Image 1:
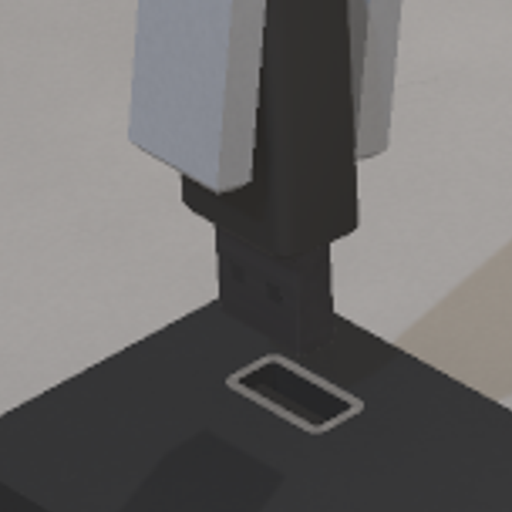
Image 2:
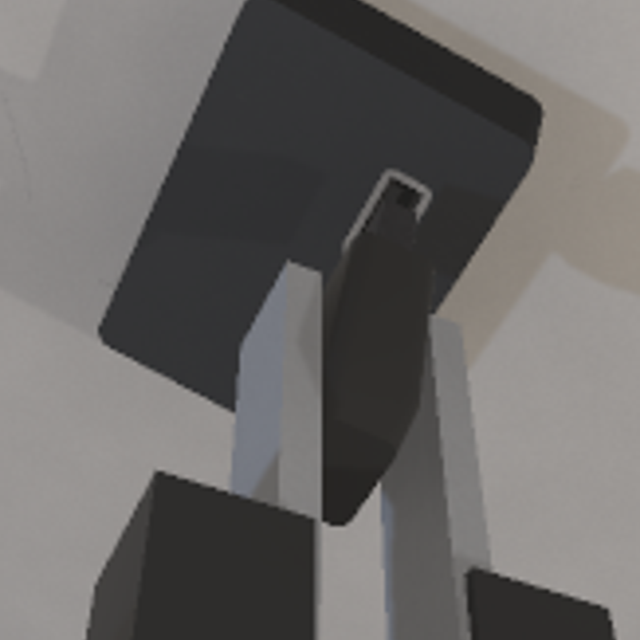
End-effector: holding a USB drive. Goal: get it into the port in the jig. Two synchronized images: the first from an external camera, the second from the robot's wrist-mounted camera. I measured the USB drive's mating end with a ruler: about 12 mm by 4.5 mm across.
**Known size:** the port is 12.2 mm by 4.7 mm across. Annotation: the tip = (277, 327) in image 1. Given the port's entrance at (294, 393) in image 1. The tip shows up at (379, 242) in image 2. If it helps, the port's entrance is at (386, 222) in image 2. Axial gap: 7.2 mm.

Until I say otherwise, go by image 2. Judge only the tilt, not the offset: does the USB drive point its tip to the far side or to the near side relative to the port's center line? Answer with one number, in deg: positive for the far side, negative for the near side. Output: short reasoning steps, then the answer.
If it were straight, the USB drive would be seen about 30° from end-on
It's seen about 31° from end-on
Its tail end leans 31 - 30 = 1° to the far side, so its tip points to the near side
Answer: -1
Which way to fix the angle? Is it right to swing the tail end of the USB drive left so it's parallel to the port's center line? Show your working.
Tip at (379, 242)
30 mm back along its center line: (351, 391)
If it were straight, that would be at (324, 378)
The difference has a component of 30.2 px right
At about 9.72 px/mm, that's 30.2 / 9.72 = 3.1 mm
Its tail end leans asin(3.1 / 30) = 6° that way, so its tip points left
Answer: Yes
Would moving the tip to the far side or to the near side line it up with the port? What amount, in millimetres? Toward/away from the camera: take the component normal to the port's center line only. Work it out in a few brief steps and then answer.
Image 2: tip at (379, 242), port at (386, 222)
Image 1: tip at (277, 327), port at (294, 393)
Let g be the gap along the axis, d the offset away from image 2's camera, and s the offset to the right in image 2
s ≈ 0.2 mm
In image 2 it looks 2.5 mm out along the axis: 0.49 g + 0.87 d = 2.5
In image 1 it looks 6.6 mm out along the axis: 0.83 g - 0.41 d + 0.38 s = 6.6
Solving: g = 7.3 mm, d = -1.2 mm
Answer: 1.2 mm to the far side
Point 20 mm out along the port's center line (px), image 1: (267, 220)
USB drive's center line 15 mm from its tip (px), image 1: (269, 189)
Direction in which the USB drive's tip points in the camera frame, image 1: [-0.07, 0.83, 0.56]
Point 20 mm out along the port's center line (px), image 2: (353, 301)
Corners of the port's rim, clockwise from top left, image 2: (391, 176), (424, 194), (381, 266), (349, 249)
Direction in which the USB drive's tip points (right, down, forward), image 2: [0.11, -0.58, 0.81]
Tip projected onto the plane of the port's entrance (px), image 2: (390, 215)
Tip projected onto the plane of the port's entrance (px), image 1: (287, 389)
